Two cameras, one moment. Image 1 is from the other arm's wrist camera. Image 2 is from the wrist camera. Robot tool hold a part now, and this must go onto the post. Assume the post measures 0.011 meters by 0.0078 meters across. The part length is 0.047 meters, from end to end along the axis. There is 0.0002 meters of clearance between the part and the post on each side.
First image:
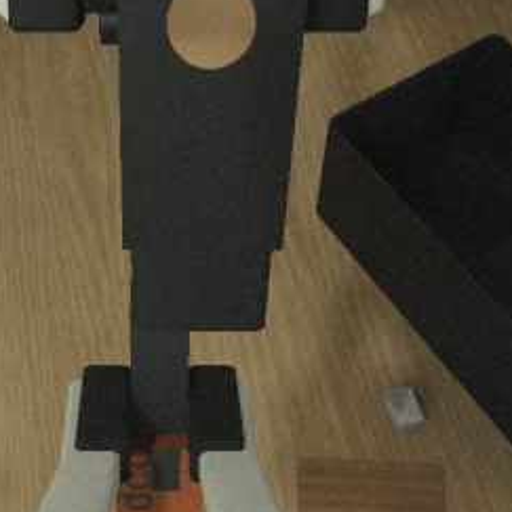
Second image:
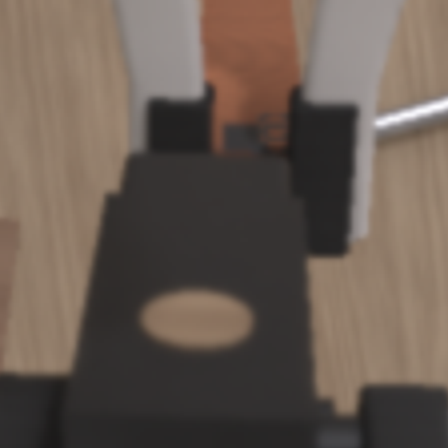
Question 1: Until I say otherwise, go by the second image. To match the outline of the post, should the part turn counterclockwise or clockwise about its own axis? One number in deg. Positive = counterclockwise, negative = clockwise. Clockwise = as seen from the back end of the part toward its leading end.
0
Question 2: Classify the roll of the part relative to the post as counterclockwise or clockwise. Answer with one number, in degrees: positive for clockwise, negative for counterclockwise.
0
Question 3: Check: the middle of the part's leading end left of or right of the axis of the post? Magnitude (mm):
4 mm left
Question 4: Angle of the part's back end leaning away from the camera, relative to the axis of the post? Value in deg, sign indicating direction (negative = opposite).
3
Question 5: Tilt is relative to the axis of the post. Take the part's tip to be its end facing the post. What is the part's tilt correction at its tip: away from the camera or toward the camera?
The tip needs 3° away from the camera.
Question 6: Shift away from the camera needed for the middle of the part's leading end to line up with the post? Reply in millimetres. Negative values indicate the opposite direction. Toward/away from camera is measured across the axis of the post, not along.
8
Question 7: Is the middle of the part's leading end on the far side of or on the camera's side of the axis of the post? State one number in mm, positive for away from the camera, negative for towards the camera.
-8
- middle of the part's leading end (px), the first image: [195, 291]
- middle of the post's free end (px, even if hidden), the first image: [159, 287]
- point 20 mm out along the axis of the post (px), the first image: [160, 145]
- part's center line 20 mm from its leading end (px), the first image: [201, 133]
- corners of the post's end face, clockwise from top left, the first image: [139, 269], [179, 269], [181, 305], [138, 305]
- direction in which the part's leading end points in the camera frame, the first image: [0.00, 0.82, 0.57]
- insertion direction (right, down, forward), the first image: [0.00, 0.80, 0.61]
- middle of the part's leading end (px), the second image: [205, 245]
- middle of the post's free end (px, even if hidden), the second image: [248, 301]
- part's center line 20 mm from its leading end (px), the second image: [199, 349]
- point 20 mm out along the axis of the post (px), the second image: [249, 396]
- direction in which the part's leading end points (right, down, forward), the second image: [0.02, -0.48, 0.87]
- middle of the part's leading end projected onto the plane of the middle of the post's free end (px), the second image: [205, 227]
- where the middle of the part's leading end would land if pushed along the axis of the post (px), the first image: [194, 320]
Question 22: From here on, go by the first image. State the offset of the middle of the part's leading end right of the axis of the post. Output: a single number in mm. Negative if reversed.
5
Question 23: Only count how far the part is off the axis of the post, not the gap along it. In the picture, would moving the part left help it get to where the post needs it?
Yes
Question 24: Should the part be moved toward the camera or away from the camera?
away from the camera
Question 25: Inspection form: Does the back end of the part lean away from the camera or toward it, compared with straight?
The back end leans 3° away from the camera.
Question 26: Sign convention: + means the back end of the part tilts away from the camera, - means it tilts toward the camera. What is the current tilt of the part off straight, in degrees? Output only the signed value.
+3
